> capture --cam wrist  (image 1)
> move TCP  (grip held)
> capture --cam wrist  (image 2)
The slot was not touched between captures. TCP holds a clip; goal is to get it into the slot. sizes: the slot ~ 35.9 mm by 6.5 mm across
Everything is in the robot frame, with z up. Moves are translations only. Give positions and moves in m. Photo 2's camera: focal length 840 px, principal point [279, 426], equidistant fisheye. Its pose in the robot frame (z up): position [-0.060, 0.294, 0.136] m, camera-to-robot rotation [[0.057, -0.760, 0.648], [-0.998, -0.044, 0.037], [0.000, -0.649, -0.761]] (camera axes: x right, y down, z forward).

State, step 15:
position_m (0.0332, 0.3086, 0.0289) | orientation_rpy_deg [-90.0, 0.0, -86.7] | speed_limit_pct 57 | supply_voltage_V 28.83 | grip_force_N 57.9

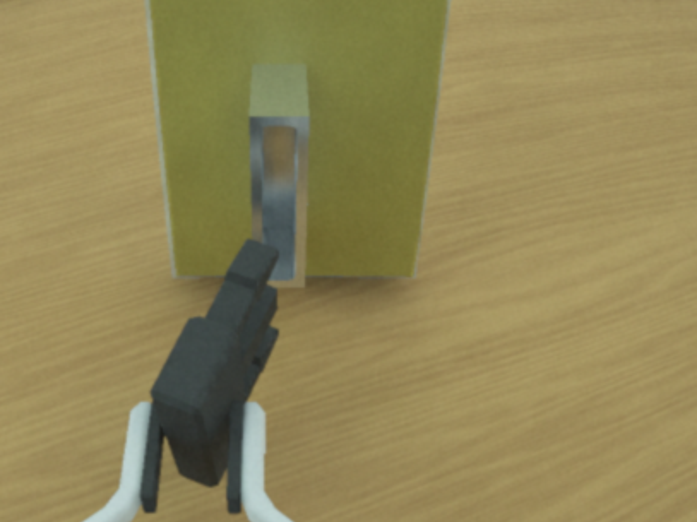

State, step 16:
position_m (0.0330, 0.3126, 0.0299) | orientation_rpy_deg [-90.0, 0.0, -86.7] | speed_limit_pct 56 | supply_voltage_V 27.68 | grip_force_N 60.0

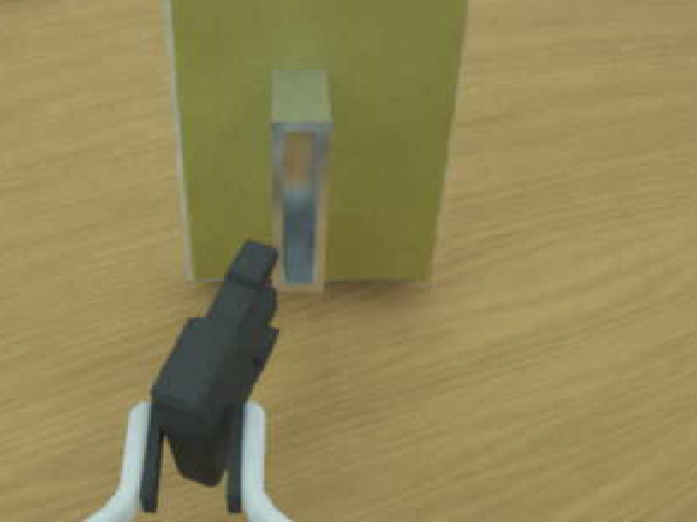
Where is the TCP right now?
(0.0330, 0.3126, 0.0299)
